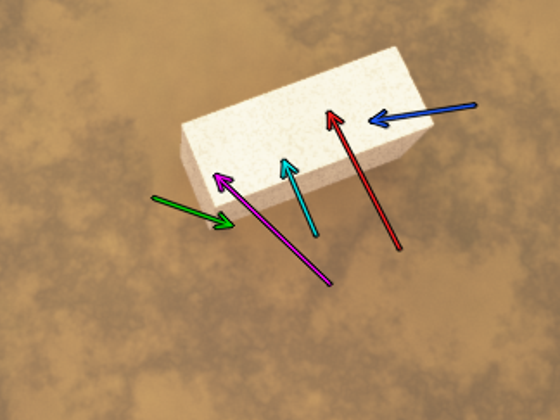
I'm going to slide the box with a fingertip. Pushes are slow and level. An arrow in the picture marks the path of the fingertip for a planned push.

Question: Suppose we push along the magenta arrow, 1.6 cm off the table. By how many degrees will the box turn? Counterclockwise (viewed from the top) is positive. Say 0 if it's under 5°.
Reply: -34
